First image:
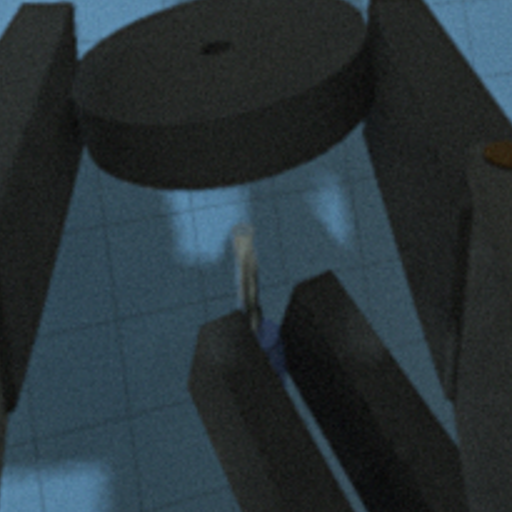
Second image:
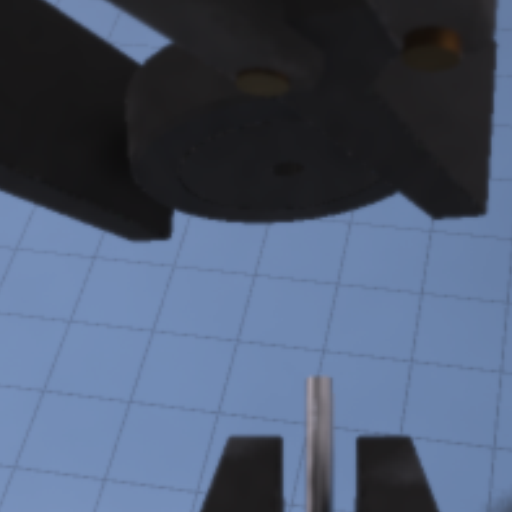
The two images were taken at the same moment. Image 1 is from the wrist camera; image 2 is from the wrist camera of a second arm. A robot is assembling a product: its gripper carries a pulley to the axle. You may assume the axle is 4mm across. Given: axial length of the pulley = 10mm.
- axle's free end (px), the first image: [242, 229]
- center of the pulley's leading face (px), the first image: [230, 111]
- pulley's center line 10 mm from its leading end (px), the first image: [216, 49]
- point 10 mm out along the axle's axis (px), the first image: [236, 178]
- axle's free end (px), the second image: [319, 378]
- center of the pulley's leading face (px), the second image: [286, 169]
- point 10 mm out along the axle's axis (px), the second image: [319, 311]
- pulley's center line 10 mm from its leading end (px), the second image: [280, 101]
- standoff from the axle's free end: 27.8 mm
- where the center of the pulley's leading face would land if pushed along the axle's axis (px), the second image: [286, 367]
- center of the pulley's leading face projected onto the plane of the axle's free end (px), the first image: [247, 268]

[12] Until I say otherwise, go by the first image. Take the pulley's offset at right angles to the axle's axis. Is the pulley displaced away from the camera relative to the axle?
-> No

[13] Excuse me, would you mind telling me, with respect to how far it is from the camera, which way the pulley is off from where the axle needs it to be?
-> Too near the camera

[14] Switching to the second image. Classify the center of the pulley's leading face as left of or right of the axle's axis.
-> left

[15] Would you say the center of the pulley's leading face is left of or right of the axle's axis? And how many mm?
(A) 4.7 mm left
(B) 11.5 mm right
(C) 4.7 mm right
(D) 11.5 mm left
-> A

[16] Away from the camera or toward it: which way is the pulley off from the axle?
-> toward

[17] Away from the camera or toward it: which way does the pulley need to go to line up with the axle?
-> away
